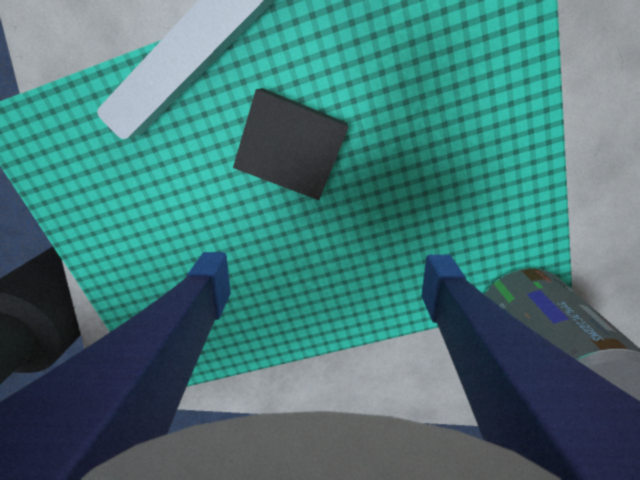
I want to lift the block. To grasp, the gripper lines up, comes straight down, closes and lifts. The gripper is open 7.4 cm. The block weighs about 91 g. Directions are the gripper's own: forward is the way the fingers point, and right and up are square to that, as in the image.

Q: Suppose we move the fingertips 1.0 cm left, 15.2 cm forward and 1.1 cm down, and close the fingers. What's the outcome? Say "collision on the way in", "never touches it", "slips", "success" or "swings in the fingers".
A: slips
